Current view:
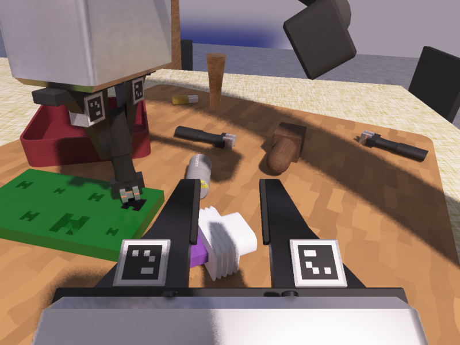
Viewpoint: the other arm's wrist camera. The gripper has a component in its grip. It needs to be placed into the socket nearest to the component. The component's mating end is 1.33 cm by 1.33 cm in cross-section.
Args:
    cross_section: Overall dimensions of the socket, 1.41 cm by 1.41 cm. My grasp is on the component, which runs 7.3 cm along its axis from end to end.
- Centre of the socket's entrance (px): (134,203)
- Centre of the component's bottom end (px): (131,195)
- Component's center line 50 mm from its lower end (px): (117,142)
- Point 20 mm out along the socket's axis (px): (130,182)
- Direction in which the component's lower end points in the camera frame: [-0.02, 0.78, 0.63]
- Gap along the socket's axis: 6 mm
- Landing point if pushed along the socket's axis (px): (131,201)
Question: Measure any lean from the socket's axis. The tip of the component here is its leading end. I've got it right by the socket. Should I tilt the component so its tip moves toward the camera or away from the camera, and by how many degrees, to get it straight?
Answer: Tip toward the camera, 6°
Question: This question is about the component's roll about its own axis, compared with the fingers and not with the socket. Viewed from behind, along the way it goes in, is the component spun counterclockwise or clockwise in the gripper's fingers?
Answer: counterclockwise
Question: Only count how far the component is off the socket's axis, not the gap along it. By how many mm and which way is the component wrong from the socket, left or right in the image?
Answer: 1 mm left
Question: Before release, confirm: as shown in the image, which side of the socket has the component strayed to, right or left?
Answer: Left
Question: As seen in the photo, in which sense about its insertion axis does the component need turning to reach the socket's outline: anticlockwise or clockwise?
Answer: clockwise
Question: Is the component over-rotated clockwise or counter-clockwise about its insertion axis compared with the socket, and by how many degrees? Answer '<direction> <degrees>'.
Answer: counter-clockwise 32
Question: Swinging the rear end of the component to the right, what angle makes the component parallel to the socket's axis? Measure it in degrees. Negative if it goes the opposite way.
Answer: 4
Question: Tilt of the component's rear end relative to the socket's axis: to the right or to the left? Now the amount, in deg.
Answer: Left, 4°
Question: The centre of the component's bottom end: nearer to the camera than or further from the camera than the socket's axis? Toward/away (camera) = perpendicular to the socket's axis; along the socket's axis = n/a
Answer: Further
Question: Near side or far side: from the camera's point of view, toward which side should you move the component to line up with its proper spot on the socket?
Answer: Near side
